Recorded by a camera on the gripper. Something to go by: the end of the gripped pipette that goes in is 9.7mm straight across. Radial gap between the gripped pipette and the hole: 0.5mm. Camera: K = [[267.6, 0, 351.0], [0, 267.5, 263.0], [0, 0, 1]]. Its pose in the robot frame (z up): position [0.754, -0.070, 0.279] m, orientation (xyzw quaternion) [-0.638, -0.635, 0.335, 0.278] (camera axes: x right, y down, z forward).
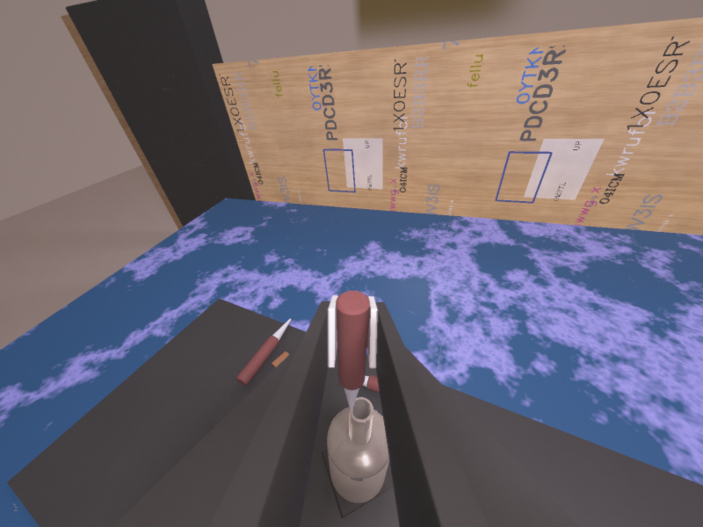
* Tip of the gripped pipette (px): (351,407)
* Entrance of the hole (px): (361,408)
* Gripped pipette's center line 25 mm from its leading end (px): (351,383)
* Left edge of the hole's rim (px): (351,408)
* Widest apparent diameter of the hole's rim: 20 px
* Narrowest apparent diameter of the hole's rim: 19 px
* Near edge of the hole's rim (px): (361,419)
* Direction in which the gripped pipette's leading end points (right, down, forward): [-0.01, 0.80, 0.59]
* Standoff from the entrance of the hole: 0.2 mm
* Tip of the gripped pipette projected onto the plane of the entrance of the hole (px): (351,407)
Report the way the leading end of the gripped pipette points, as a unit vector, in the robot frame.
[0.04, -0.08, -1.00]
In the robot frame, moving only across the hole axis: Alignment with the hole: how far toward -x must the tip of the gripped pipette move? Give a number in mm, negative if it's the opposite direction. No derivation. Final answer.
-0.3
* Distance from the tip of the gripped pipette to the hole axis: 5.4 mm
